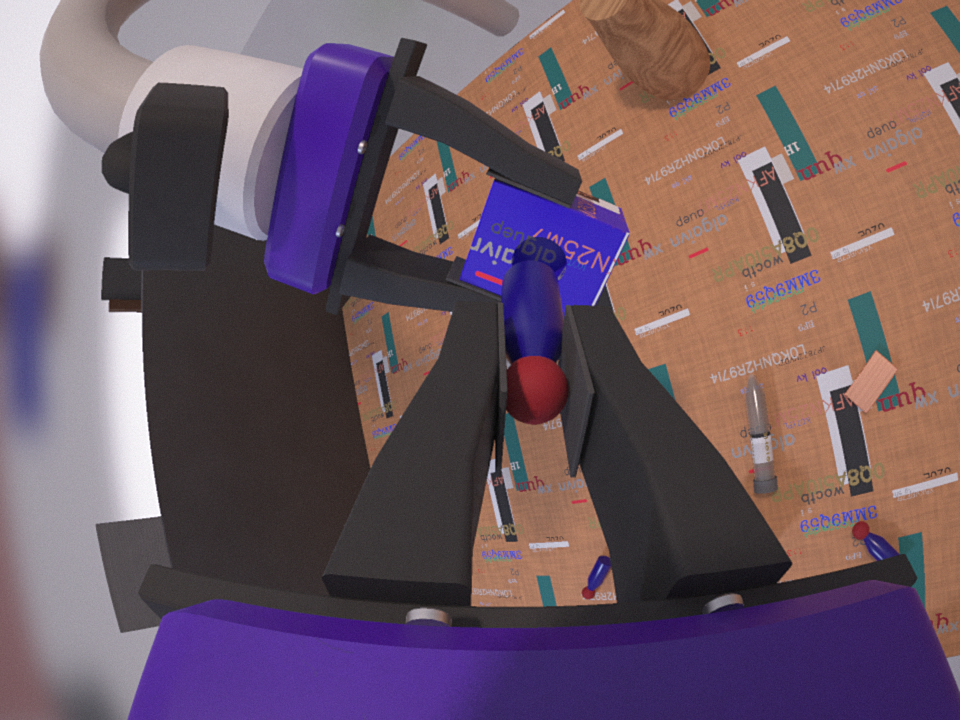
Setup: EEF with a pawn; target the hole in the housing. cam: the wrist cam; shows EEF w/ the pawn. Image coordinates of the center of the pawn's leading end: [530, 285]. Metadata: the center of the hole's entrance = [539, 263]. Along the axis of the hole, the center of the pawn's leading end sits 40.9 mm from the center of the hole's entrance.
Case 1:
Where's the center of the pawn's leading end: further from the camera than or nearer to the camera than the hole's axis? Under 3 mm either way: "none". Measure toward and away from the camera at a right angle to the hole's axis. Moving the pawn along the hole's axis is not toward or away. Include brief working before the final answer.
Leading end at [530, 285], hole at [539, 263]
Gap along the axis ≈ 40.9 mm
Pushed straight in, it lands at [539, 241]
Its miss has a component of 21.5 px nearer to the camera
Scale that way ≈ 2.52 px/mm
Offset = 21.5 / 2.52 = 8.5 mm
Answer: Nearer
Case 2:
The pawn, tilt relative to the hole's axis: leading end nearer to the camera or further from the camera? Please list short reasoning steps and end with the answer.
Leading end at [530, 285]
50 mm back along its center line: [534, 400]
If it were straight, that would be at [508, 382]
The difference has a component of 13.8 px further from the camera
At about 3.91 px/mm, that's 13.8 / 3.91 = 3.5 mm
Its tail end leans asin(3.5 / 50) = 4° that way, so its leading end points nearer to the camera
Answer: Nearer
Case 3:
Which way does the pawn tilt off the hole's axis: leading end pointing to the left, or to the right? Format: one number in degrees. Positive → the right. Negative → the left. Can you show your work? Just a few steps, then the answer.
Leading end at [530, 285]
50 mm back along its center line: [534, 400]
If it were straight, that would be at [508, 382]
The difference has a component of 29.8 px to the right
At about 4.83 px/mm, that's 29.8 / 4.83 = 6.2 mm
Its tail end leans asin(6.2 / 50) = 7° that way, so its leading end points to the left
Answer: -7
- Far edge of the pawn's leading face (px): [525, 307]
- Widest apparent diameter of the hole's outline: 55 px
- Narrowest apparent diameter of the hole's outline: 51 px
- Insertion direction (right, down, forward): [0.17, -0.52, 0.84]
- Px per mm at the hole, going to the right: 2.7
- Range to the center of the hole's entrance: 18.6 cm
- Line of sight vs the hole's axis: 21 degrees
